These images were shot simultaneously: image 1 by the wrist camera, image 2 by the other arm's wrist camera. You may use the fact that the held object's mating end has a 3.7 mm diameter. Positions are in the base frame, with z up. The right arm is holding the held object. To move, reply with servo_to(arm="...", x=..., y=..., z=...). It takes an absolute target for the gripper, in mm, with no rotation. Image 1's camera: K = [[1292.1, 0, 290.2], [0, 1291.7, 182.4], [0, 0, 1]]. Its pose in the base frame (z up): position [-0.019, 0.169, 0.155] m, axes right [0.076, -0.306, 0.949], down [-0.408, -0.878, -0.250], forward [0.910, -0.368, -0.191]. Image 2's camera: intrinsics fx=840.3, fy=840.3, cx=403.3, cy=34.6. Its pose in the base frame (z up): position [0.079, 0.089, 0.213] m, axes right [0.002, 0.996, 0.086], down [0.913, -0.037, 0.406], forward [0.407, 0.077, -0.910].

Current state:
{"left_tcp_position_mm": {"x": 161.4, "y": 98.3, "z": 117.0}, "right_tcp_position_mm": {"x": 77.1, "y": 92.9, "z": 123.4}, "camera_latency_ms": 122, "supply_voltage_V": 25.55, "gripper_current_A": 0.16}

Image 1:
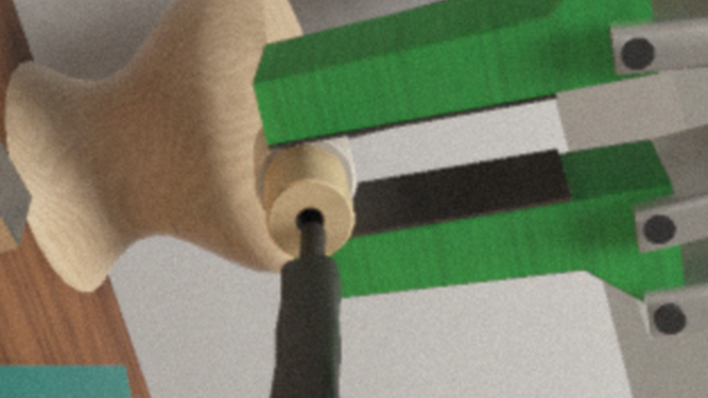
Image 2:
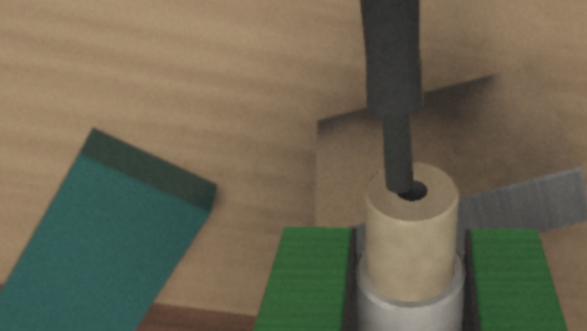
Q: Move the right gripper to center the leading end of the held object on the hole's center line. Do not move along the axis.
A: servo_to(arm="right", x=77.1, y=94.5, z=123.5)
